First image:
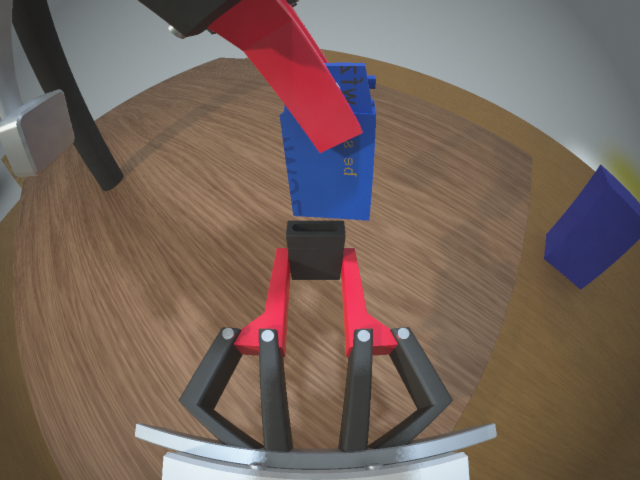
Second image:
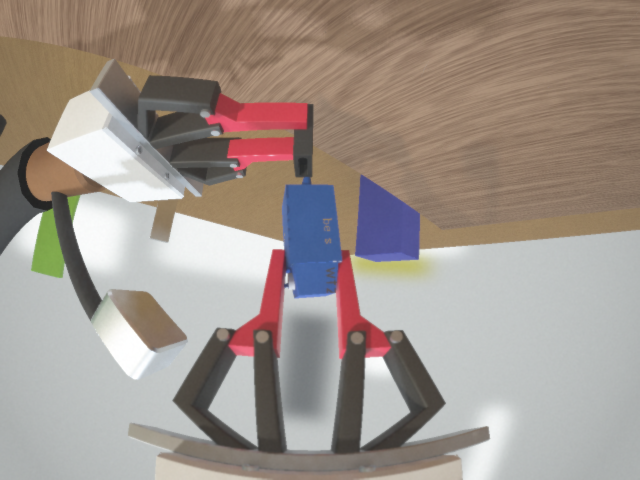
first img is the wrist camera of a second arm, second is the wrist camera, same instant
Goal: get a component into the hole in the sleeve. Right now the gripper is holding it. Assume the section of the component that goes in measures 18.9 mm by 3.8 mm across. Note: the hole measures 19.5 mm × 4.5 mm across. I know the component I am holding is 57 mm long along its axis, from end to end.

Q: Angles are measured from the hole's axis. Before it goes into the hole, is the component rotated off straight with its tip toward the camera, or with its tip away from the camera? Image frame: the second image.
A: It's rotated with its tip away from the camera.
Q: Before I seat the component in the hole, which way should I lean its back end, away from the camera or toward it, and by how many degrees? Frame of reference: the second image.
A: Away from the camera, by 4 degrees.
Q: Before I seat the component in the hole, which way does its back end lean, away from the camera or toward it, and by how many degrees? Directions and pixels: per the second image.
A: Toward the camera, by 4 degrees.
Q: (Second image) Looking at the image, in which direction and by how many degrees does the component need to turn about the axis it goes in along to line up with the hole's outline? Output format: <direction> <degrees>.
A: counterclockwise 10
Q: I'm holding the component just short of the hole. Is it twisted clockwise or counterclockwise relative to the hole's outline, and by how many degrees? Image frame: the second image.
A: Clockwise, 10 degrees.
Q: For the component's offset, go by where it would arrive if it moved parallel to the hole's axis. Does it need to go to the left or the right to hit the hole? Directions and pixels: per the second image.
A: left
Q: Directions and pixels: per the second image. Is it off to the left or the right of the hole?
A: right
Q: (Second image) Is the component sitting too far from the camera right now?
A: Yes
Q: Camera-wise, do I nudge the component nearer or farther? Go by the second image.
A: nearer
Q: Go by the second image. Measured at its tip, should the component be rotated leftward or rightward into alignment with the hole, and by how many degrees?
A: Rightward, 5°
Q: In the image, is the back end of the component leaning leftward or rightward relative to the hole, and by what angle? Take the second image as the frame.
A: Rightward, 5°
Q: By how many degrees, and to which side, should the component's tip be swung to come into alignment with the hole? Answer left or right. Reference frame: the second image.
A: 5 degrees, right
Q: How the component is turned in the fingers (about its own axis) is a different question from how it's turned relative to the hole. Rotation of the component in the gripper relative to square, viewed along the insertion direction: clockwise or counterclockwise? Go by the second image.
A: Clockwise
